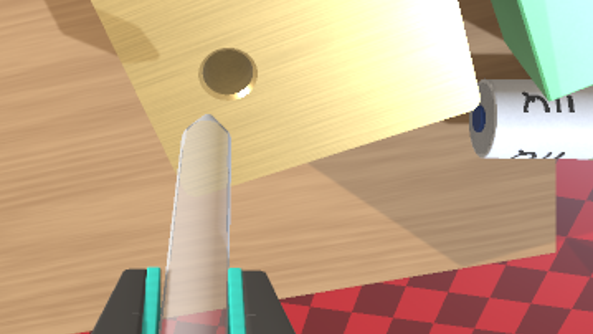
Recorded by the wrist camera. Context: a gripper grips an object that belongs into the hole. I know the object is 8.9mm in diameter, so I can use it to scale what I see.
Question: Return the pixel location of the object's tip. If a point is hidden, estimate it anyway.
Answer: [208, 119]
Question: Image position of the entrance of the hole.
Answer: [227, 74]
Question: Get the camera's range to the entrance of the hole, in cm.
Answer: 16.3 cm
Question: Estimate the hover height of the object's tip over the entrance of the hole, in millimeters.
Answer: 16 mm
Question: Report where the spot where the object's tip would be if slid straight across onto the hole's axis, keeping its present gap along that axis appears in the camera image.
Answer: [230, 114]
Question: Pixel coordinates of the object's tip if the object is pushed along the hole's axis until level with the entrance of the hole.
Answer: [207, 78]
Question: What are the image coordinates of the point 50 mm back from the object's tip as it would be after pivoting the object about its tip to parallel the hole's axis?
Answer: [209, 310]
